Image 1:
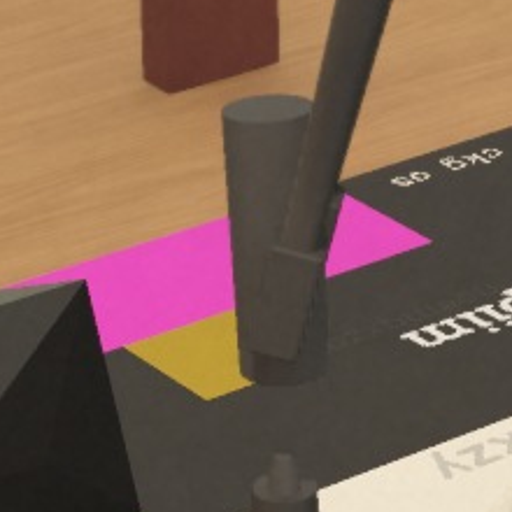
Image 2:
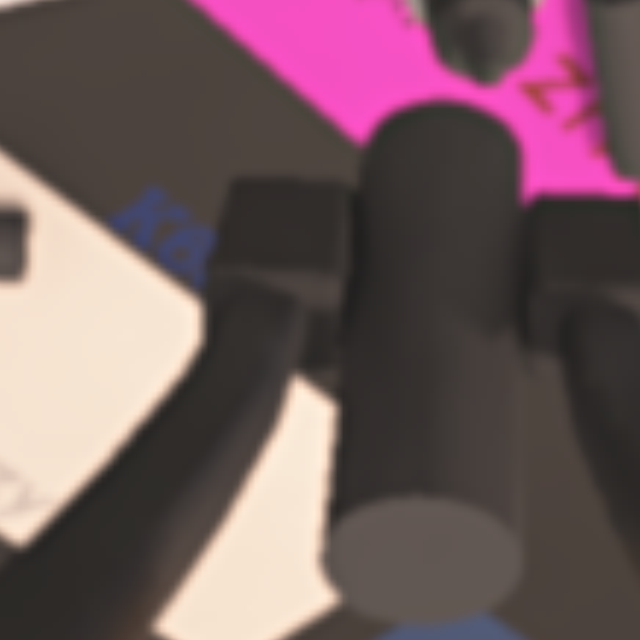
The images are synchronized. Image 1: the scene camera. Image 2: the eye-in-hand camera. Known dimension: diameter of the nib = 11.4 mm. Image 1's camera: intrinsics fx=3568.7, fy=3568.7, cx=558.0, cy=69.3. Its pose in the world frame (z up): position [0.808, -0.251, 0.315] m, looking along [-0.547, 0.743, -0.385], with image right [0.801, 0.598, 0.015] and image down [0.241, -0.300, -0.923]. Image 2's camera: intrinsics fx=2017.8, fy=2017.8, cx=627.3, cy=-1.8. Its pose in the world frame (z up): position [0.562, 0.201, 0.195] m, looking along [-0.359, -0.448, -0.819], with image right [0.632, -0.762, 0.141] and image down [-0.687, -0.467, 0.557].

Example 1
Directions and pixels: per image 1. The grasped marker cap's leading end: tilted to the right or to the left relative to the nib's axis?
right
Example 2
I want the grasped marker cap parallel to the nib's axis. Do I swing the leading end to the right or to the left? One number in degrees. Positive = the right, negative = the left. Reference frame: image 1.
-3
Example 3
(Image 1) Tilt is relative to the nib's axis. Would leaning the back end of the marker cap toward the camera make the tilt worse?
No
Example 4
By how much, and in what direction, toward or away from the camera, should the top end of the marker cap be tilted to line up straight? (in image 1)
6° toward the camera
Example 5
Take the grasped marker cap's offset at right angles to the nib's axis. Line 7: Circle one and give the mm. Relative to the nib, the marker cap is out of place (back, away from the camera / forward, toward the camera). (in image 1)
Back, away from the camera, 5.0 mm
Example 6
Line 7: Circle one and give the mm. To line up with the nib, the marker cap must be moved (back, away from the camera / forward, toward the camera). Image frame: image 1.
Forward, toward the camera, 5.0 mm
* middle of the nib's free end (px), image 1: [284, 453]
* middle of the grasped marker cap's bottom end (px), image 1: [285, 369]
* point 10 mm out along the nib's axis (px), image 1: [283, 397]
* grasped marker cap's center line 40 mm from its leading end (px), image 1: [269, 127]
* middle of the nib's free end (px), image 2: [488, 74]
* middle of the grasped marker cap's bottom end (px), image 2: [443, 158]
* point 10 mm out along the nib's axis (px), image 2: [497, 140]
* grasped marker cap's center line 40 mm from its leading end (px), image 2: [422, 527]
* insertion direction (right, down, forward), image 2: [-0.14, -0.56, 0.82]
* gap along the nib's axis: 12.3 mm
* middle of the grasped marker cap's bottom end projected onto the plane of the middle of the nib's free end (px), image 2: [434, 76]
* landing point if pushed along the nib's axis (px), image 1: [286, 438]
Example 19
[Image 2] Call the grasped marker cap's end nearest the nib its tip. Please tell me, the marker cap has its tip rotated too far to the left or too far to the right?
Too far to the right.
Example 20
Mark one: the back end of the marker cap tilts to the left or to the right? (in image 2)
left
